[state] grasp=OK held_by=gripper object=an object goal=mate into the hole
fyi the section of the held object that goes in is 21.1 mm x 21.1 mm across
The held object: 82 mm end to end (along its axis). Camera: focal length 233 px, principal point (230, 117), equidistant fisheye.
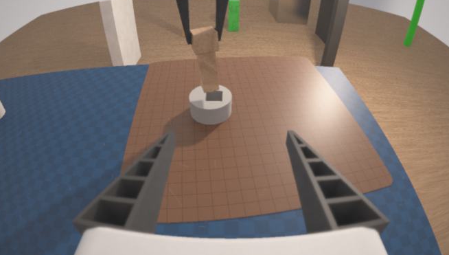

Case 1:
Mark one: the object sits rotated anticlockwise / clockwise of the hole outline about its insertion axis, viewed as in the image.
anticlockwise

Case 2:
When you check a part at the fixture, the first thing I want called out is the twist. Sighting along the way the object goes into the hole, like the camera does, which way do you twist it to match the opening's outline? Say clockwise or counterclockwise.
clockwise

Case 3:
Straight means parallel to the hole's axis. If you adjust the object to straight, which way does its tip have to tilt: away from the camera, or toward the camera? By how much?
Away from the camera, 5 degrees

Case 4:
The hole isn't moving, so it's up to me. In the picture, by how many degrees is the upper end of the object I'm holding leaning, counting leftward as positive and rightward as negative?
5°

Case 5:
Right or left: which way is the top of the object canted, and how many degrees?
Left, 5 degrees

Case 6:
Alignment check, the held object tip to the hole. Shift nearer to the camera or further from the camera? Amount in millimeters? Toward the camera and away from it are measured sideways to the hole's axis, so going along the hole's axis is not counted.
Hard to tell from this view: somewhere between 6.0 mm nearer and 5.0 mm further. A closer look or another angle would help.

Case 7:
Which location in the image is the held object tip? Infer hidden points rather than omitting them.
(210, 88)

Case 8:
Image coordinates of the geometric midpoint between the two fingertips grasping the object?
(203, 41)

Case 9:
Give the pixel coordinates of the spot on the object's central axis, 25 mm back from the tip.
(207, 72)

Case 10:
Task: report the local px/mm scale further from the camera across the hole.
0.4

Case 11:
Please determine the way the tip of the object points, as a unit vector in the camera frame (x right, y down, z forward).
[0.07, 0.80, 0.60]
